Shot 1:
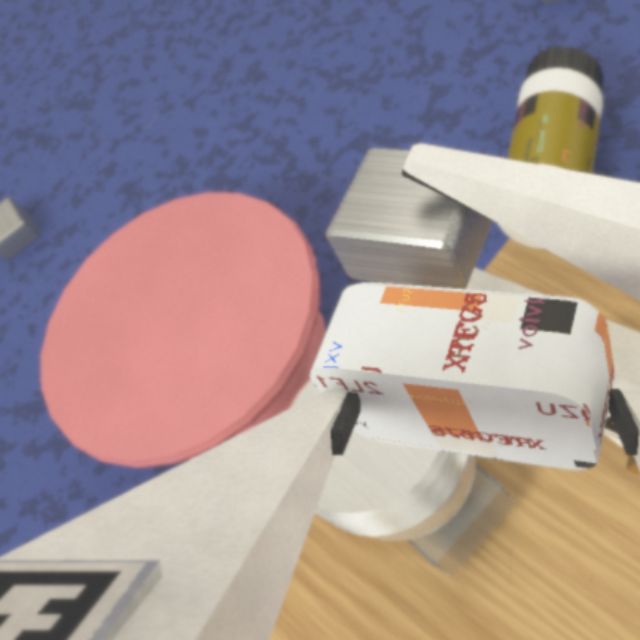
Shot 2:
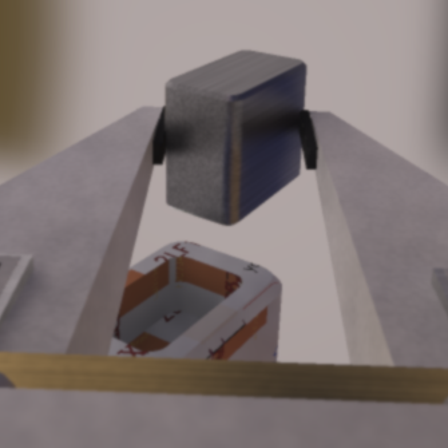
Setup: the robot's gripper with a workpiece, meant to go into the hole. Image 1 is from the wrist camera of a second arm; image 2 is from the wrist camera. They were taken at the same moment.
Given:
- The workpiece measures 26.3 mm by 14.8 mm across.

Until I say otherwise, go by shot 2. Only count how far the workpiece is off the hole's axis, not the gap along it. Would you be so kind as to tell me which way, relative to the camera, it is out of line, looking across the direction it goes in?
Away from the camera

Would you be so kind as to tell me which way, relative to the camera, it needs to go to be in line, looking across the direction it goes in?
Toward the camera

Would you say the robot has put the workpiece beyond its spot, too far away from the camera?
Yes

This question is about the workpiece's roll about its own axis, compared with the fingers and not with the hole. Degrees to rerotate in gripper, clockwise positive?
-31°

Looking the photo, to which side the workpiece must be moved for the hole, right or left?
Left

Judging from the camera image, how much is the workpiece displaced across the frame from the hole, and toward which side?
11.3 mm toward the right

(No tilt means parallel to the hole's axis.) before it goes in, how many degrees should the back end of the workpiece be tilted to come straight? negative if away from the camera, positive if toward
-3°
